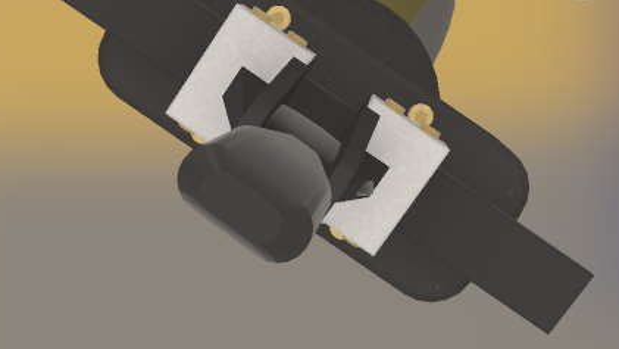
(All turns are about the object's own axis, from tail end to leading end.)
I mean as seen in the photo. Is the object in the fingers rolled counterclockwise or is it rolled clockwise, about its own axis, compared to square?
Clockwise

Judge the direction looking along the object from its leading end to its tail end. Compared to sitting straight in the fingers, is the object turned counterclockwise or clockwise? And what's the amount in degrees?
Clockwise, 2°

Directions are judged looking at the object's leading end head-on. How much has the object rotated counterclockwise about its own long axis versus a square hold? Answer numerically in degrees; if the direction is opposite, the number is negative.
-2
